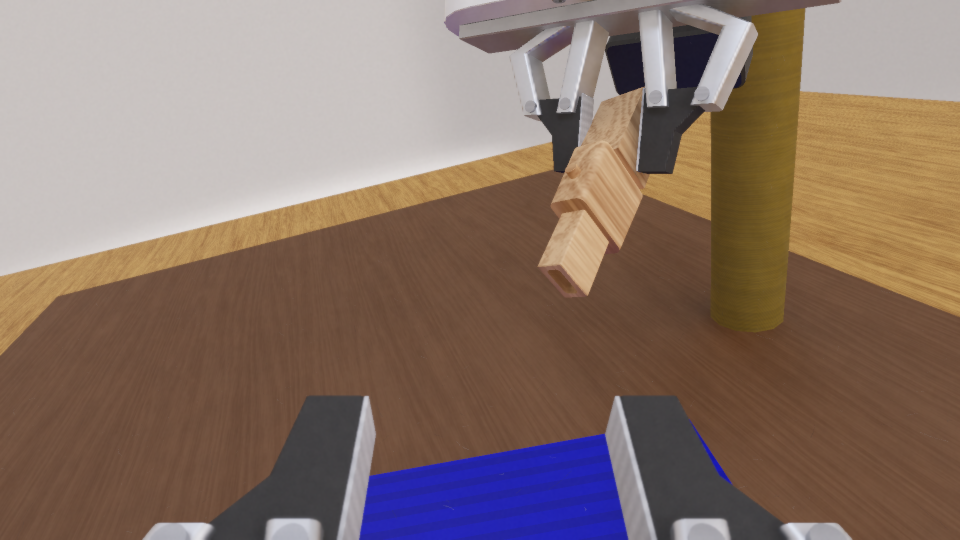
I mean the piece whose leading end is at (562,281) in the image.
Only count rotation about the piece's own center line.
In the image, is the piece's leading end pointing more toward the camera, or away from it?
toward

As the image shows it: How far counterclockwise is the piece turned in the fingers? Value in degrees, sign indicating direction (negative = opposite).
16

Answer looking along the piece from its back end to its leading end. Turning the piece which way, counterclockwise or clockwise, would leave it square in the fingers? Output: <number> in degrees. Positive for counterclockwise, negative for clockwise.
16
